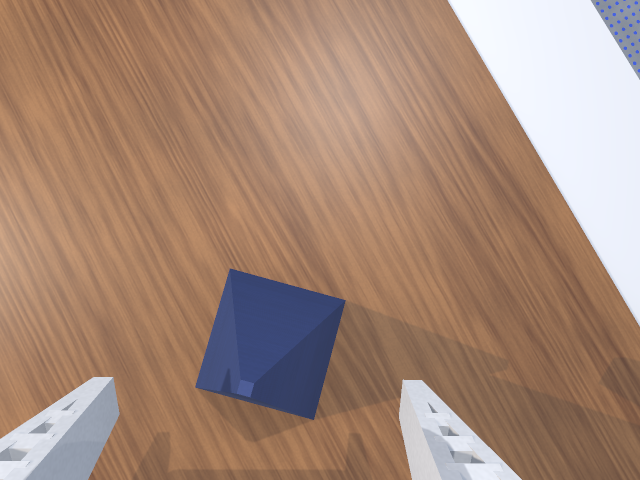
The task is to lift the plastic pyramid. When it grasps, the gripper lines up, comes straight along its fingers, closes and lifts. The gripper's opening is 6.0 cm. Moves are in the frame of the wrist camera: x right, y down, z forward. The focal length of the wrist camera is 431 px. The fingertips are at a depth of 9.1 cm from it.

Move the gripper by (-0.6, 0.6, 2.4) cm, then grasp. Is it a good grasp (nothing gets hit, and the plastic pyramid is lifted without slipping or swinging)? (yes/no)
yes
